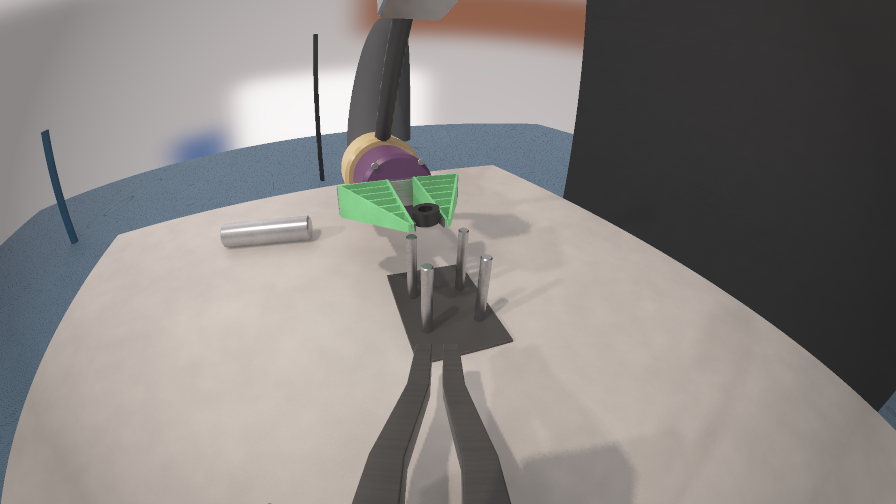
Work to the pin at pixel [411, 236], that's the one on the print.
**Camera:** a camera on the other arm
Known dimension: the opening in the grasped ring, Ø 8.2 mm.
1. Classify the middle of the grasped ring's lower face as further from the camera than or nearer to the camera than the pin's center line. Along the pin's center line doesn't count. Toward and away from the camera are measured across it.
nearer
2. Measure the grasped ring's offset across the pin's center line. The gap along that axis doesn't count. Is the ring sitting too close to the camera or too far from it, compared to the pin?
Too close
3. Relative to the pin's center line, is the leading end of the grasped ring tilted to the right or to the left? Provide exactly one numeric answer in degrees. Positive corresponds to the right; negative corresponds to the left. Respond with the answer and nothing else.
5
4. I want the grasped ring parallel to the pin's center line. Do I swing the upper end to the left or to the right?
right
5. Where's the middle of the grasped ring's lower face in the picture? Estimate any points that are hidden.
(426, 221)
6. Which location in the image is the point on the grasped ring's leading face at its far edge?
(426, 215)
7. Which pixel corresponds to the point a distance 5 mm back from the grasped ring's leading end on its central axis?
(425, 213)
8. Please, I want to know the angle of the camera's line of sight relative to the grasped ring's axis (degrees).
63
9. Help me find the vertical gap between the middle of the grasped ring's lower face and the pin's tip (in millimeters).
21.7
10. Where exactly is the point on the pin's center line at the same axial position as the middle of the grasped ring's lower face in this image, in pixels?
(411, 205)
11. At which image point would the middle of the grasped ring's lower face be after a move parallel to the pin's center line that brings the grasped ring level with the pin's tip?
(426, 254)
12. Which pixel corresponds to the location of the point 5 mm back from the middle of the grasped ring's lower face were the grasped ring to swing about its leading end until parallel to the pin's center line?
(426, 213)
